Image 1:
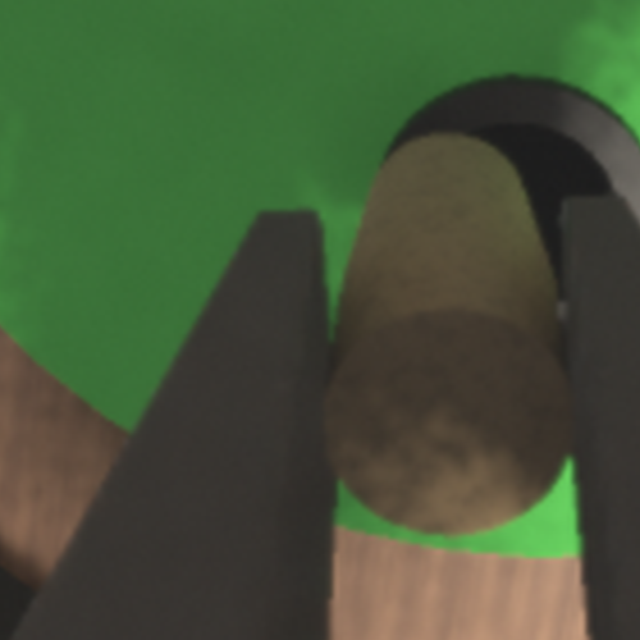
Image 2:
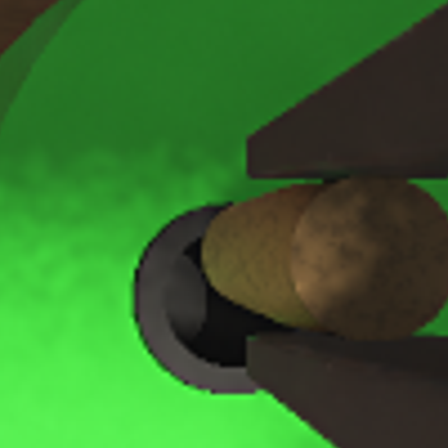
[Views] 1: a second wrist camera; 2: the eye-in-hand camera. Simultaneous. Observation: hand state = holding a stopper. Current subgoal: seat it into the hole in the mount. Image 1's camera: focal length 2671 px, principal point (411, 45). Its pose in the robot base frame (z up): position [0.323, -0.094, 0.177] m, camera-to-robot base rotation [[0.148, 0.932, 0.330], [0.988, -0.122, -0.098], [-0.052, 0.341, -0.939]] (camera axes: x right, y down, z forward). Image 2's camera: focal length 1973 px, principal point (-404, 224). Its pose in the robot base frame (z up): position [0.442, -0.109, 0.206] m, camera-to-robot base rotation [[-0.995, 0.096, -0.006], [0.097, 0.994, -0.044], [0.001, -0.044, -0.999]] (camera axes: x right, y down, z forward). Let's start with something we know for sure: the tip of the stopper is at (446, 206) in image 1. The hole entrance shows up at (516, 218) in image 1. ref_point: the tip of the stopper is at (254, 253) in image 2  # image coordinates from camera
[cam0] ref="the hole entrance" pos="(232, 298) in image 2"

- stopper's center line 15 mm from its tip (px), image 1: (448, 318)
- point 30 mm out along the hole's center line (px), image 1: (507, 466)
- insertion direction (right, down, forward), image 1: [0.05, -0.34, 0.94]
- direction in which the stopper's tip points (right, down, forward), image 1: [0.01, -0.34, 0.94]
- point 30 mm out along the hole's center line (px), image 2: (365, 296)
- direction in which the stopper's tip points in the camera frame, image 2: [0.00, 0.00, 1.00]
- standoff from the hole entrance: 1 mm
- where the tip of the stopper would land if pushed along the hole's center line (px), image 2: (248, 253)
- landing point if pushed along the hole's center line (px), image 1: (447, 197)
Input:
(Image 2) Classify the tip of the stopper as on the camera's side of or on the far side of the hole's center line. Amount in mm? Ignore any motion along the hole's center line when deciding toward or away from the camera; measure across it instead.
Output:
2 mm to the far side
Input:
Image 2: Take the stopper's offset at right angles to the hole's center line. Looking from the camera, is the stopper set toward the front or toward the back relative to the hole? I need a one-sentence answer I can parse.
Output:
It is set toward the back.
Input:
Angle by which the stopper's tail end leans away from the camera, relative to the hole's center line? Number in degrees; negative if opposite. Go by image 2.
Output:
-0.2
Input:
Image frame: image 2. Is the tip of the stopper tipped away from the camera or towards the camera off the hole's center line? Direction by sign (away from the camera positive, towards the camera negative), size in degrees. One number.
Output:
0.2
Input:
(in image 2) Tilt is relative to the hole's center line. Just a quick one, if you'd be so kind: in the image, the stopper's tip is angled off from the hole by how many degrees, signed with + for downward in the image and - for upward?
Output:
-2.5°
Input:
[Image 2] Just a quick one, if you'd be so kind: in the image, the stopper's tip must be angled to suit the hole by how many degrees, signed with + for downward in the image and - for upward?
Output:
+2.5°
